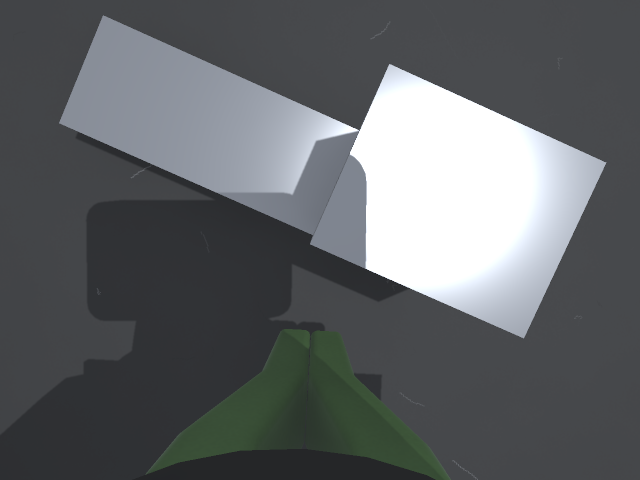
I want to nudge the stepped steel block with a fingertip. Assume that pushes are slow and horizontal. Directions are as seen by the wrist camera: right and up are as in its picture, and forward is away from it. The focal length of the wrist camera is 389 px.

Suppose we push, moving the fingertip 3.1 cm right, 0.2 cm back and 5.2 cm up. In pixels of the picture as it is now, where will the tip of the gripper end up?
(407, 199)

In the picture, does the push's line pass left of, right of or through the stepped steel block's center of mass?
Right of it

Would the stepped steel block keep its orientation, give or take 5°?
No
